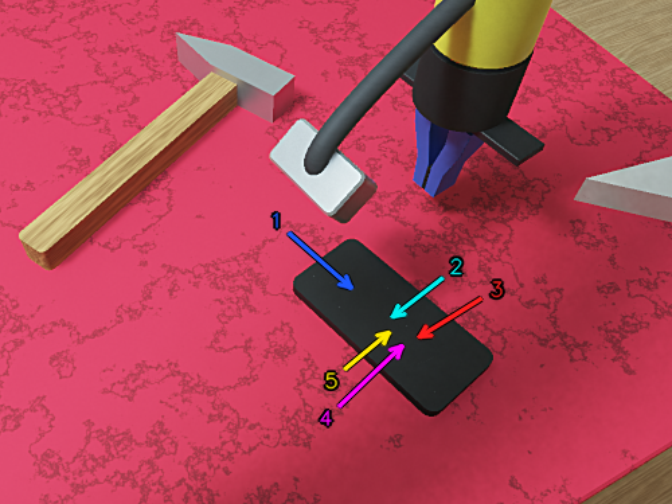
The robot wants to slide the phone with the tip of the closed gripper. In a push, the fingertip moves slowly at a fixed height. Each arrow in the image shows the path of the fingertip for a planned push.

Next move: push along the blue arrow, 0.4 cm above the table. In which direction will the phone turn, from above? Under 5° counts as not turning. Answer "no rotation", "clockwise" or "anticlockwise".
no rotation
